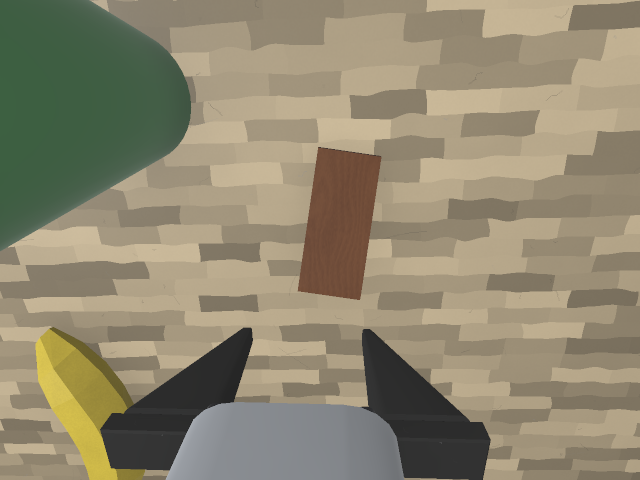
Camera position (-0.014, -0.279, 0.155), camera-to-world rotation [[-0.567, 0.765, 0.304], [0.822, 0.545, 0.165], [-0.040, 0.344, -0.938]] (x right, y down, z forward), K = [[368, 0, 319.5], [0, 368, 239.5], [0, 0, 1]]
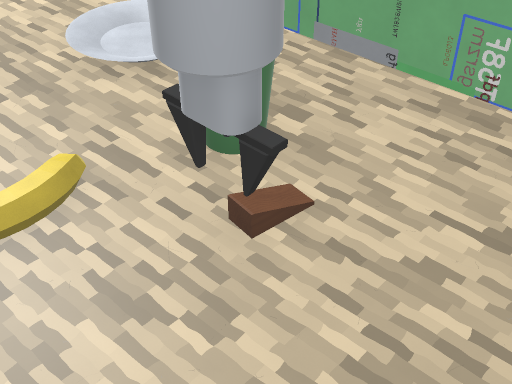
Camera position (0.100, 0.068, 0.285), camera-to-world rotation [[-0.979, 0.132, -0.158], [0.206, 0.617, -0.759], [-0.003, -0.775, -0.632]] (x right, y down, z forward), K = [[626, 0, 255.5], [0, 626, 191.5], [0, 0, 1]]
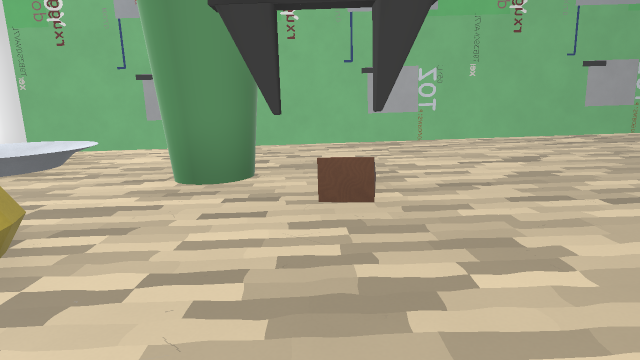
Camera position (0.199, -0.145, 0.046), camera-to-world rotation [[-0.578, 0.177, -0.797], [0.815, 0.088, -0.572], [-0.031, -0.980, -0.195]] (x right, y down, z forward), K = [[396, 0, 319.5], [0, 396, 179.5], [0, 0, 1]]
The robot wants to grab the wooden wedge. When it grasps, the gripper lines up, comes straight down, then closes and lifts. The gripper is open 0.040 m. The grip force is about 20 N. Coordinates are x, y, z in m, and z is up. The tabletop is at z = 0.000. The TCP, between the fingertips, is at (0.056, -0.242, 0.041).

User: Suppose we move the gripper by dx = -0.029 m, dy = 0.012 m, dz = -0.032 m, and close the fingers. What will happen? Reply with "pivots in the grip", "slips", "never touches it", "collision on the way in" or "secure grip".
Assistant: collision on the way in

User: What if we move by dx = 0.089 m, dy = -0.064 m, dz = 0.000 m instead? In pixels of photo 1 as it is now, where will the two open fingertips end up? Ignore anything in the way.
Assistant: (9, 404) and (104, 406)

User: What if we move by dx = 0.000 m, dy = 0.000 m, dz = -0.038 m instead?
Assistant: (270, 285) and (356, 286)

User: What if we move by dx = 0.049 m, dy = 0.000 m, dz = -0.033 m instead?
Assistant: (216, 362) and (297, 364)
